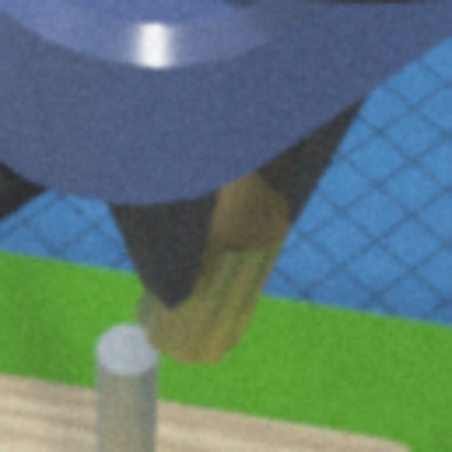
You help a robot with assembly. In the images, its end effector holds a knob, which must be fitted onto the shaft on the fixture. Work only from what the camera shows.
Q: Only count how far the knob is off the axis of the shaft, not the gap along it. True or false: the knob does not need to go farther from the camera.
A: True
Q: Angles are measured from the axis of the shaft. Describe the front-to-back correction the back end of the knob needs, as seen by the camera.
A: Leaning toward the camera
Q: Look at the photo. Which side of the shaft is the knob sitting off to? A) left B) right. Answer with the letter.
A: B
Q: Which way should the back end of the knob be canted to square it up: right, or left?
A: It should be canted left.
